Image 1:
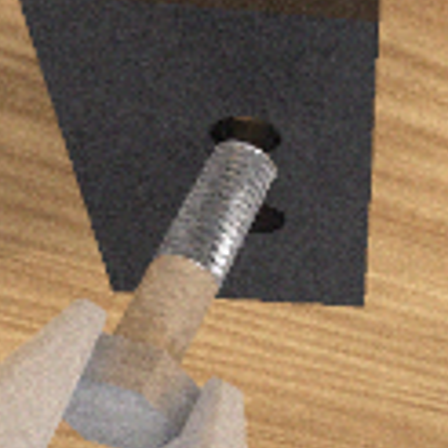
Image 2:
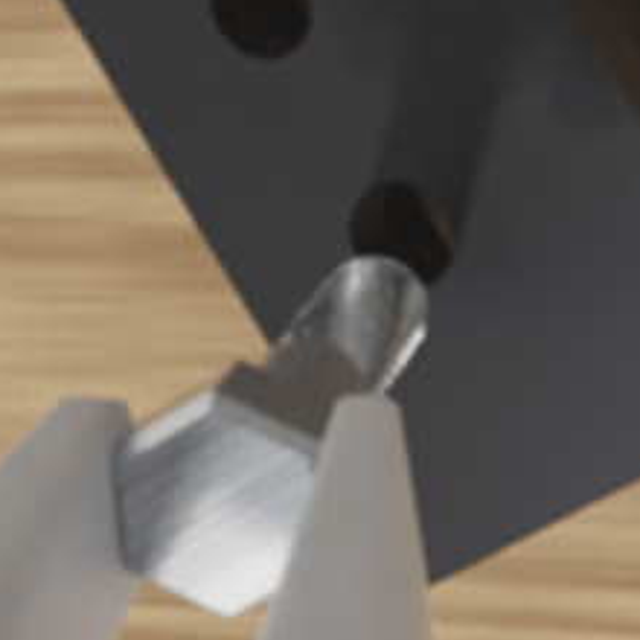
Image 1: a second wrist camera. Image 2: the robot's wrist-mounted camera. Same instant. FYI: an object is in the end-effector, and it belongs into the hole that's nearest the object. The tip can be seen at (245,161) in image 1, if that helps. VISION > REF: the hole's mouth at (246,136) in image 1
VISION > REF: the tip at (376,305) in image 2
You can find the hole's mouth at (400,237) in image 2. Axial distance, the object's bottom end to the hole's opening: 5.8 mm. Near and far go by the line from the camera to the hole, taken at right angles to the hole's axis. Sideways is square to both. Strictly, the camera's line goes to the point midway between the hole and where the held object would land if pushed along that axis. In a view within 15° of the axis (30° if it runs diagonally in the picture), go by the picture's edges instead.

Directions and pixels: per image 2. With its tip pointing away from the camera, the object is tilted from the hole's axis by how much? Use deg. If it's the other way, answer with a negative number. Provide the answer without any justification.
13
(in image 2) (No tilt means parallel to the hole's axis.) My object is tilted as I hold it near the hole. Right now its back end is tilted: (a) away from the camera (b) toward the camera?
b
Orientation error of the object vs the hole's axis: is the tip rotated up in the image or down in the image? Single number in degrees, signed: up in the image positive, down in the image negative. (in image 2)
8
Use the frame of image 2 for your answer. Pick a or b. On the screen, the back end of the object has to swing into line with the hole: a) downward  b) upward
b
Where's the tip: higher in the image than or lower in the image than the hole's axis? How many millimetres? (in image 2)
lower, 3.4 mm
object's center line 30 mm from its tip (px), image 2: (249,472)
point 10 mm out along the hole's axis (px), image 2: (330,278)
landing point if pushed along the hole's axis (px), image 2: (415,280)
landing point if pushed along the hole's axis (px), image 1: (251,121)
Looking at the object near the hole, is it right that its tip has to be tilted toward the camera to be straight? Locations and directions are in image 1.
Yes
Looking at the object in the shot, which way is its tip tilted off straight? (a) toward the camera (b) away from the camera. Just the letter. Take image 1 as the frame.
b
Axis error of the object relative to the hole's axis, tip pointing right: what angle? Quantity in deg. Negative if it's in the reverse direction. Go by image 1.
14
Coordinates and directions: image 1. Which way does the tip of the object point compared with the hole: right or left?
Right
